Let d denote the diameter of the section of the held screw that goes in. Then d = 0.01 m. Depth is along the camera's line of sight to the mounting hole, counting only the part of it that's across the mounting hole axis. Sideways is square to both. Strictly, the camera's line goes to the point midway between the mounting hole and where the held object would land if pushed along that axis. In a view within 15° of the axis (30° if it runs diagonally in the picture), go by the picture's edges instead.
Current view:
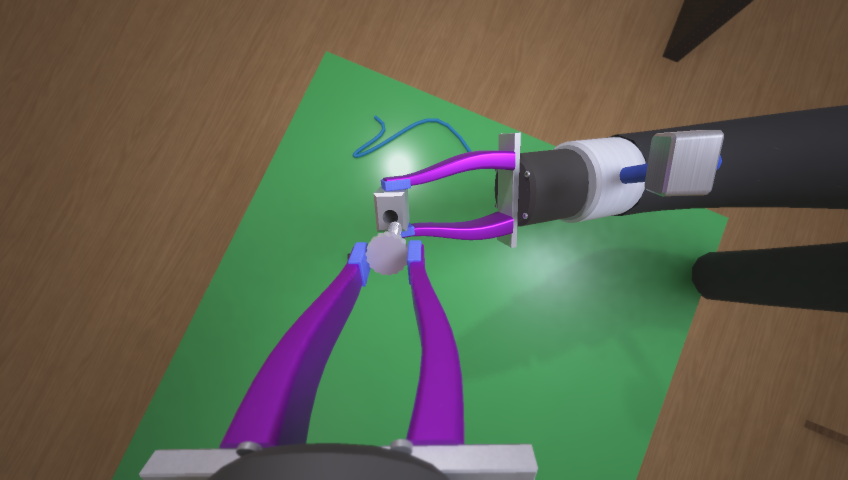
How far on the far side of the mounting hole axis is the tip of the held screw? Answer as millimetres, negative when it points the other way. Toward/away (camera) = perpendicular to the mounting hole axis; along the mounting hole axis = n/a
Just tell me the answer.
5.0
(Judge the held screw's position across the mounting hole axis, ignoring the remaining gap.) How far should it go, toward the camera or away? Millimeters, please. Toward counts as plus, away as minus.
+5.0 mm
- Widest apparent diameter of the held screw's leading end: 13 px
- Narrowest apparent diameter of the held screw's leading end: 13 px
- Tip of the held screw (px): [395, 227]
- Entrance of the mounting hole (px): [390, 217]
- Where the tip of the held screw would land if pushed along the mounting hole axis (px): [395, 226]
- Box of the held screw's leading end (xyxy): [388, 221, 401, 234]
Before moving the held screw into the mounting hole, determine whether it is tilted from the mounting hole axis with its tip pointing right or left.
Left
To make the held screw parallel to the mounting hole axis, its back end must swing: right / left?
Left
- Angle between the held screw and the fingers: 12°
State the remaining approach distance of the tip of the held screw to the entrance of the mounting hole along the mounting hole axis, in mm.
Hard to tell from this far: roughly 0 to 17 mm. A closer look would settle it.
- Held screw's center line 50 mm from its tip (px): [388, 253]
